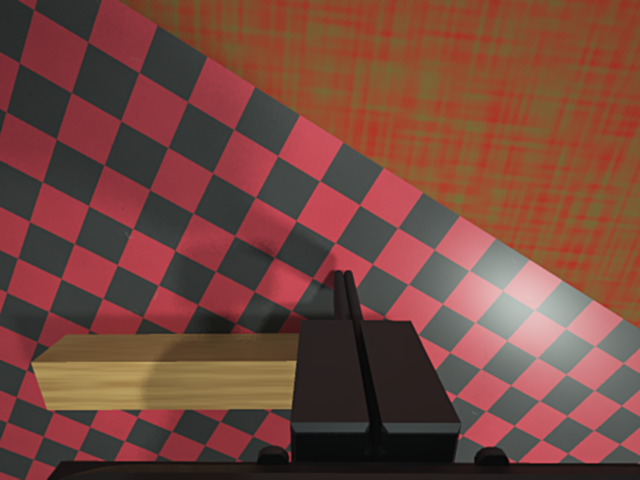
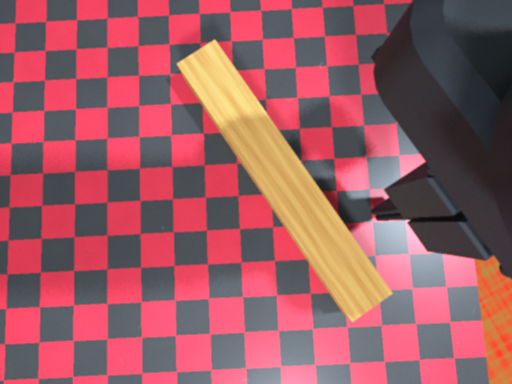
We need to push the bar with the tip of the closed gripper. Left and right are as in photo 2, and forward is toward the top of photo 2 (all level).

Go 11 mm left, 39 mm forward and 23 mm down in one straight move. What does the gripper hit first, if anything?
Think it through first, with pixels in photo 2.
Path of the gripper's tip: [385, 208] to [350, 149]
Height above the table: 6 mm to -17 mm
After 13 mm, a finger hits the table at [366, 197].
Answer: The table
